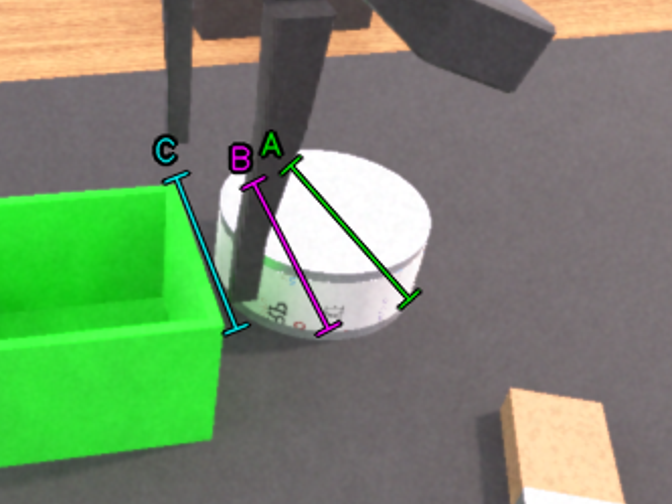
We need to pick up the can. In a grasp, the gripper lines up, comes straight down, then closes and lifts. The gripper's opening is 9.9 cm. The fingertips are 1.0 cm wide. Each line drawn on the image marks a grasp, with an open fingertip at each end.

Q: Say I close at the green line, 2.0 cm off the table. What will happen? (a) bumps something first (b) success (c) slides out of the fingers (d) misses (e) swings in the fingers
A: b
